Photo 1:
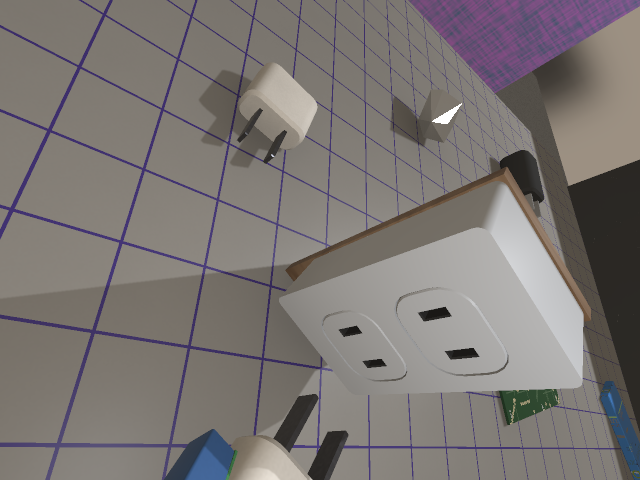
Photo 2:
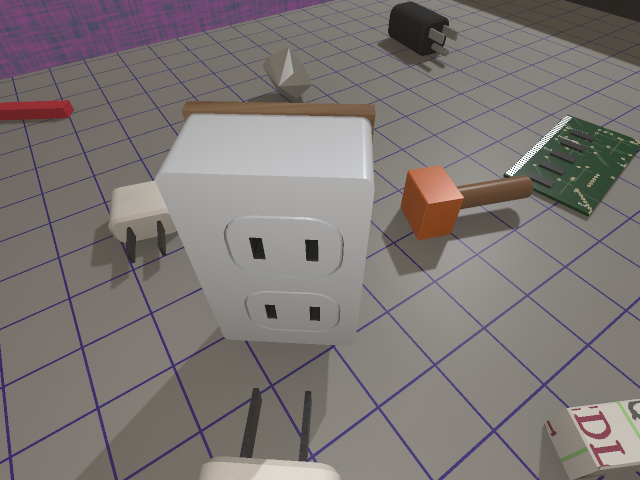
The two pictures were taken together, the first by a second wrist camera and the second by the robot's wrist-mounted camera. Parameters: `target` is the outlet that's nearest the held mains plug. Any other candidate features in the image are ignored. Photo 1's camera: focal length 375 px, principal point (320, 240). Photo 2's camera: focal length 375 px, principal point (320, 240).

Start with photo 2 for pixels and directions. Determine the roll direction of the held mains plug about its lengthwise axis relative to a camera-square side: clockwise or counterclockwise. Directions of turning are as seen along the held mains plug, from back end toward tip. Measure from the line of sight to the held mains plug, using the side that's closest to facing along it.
counterclockwise
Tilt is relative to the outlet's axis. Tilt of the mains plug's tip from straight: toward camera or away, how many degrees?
Away, 5°
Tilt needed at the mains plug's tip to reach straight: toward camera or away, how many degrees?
Toward, 5°
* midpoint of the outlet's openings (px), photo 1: (362, 347)
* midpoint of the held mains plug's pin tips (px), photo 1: (324, 414)
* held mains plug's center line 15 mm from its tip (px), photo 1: (295, 471)
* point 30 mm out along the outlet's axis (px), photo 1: (309, 438)
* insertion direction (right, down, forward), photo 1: [0.50, -0.52, 0.69]
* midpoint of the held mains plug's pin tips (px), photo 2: (283, 394)
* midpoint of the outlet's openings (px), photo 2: (292, 312)
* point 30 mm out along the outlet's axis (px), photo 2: (279, 424)
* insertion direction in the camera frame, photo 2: [0.06, -0.75, 0.66]
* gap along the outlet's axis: 23.0 mm
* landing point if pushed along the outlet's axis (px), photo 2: (293, 313)
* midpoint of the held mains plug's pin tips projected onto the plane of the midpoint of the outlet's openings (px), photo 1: (362, 347)
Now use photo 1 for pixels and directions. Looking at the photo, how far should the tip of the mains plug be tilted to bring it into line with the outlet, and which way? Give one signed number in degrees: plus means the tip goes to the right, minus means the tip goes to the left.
3°
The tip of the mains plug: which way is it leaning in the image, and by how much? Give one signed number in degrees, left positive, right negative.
3°
